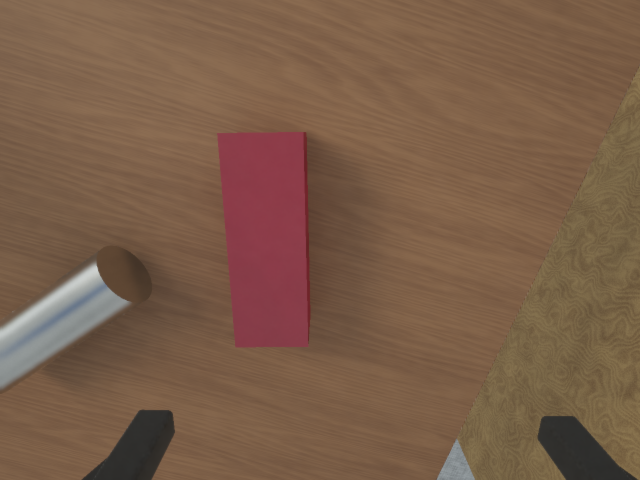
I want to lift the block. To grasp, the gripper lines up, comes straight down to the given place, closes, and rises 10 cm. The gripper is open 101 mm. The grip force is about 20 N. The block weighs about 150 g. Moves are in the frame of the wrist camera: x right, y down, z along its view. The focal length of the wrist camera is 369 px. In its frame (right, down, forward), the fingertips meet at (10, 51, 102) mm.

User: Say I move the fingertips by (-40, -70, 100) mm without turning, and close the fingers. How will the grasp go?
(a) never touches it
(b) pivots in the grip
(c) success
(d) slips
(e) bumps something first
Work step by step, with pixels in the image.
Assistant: Open fingertips: (173, 204) and (356, 206)
Their height above the table: 15 mm
Way in: clear.
The fingers overlap it by 21 mm from their tips.
Width at the pads: 39 mm
Once gripped, the pads press on it head-on.
Weight: about 150 g
Center of mass: (271, 239), 19 mm horizontally from the middle of where it's gripped
The pads can hold that.
Answer: c

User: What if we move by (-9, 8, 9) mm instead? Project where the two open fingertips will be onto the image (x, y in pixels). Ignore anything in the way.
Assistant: (158, 431) and (491, 437)

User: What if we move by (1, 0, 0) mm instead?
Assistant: (178, 421) and (542, 427)

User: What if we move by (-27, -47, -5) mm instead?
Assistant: (63, 252) and (445, 257)
